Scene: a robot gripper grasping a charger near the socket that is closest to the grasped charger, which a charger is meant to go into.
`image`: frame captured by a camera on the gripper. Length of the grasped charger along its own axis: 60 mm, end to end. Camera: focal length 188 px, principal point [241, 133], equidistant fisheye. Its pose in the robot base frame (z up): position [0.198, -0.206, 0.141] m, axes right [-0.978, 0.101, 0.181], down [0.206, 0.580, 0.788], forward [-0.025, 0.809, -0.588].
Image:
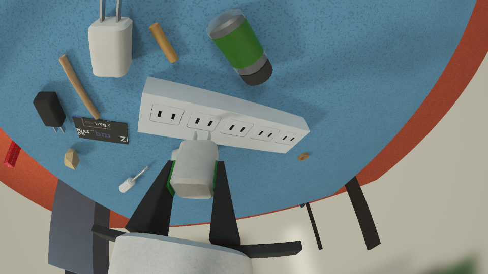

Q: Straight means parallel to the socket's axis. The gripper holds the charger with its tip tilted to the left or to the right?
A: The tip is tilted to the right.
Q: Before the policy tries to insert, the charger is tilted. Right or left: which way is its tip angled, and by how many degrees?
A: Right, 11 degrees
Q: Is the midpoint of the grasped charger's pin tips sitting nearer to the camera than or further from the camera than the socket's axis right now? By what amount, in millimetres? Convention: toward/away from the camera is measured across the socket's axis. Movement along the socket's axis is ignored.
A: 0 mm
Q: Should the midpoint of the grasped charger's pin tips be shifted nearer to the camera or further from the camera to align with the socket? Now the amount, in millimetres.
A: 0 mm
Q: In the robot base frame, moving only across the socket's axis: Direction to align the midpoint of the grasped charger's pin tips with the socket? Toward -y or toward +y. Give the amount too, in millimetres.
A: 0 mm
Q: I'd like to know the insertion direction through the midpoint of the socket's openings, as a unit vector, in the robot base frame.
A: [0.00, 0.00, -1.00]
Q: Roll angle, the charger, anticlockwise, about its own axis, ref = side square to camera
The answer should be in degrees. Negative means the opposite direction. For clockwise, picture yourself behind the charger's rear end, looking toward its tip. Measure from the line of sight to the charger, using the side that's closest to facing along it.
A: +17
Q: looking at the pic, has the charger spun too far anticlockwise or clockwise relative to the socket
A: anticlockwise
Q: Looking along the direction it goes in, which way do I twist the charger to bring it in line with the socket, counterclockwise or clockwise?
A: Twist it 27° clockwise.
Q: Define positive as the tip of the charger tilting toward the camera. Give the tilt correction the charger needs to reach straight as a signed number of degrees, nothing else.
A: 11
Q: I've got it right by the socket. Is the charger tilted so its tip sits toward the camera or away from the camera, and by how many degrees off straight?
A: Tip away from the camera, 11°
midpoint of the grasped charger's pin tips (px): [203, 133]
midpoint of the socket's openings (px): [203, 122]
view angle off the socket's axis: 49°
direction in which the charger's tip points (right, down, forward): [-0.01, -0.66, 0.75]
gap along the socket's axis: 13 mm
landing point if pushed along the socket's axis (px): [202, 122]
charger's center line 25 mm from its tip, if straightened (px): [205, 157]
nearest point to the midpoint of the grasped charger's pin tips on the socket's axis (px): [204, 133]
